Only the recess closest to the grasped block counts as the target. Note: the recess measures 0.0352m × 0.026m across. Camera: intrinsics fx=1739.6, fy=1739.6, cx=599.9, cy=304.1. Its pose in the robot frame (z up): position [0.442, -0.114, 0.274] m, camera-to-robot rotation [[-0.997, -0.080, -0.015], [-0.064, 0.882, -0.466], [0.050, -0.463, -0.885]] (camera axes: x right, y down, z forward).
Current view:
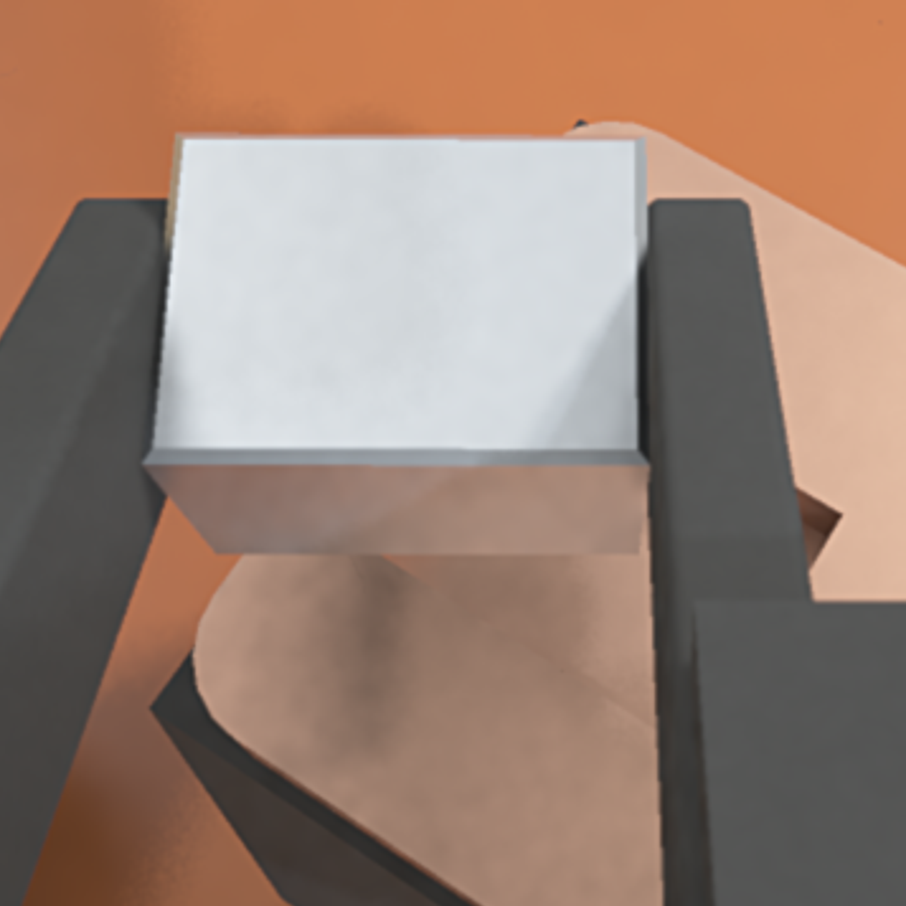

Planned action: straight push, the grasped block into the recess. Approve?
No. Tilt the grasped block's rear end 2° farther from the camera, pivoting on its leading end. Twist it 32° clockwise, as seen from its rear end. Shift the grasped block 14.1 mm right and 6.2 mm closer to the camera. Then guide it straight in.

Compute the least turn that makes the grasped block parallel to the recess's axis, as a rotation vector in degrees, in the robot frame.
[2, 0, 0]

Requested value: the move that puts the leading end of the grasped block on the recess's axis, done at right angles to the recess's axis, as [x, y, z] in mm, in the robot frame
[-14.9, 3.6, 0.3]

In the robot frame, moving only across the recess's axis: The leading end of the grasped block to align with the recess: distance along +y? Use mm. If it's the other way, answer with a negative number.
3.6

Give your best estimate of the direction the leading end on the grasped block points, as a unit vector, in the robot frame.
[-0.03, -0.10, -0.99]

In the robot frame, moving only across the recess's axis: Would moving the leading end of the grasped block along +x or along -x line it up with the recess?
-x
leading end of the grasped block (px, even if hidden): [433, 411]
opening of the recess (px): [607, 531]
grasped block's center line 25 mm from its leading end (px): [405, 298]
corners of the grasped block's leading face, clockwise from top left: [251, 283], [625, 284], [627, 546], [229, 545]
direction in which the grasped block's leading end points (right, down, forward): [-0.01, 0.37, 0.93]
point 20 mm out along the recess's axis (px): [611, 460]
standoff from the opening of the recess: 19.0 mm
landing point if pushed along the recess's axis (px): [449, 482]
